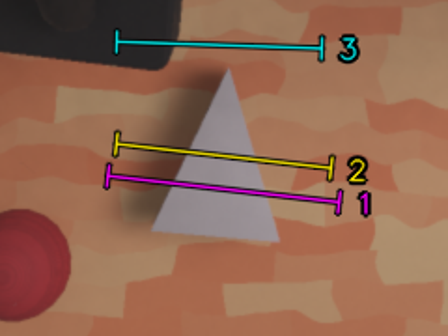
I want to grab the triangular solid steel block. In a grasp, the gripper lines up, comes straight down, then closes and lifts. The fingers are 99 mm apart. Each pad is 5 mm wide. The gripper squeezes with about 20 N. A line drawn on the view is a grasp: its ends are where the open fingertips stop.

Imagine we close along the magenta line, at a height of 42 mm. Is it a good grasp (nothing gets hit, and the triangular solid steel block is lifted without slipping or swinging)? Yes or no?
No
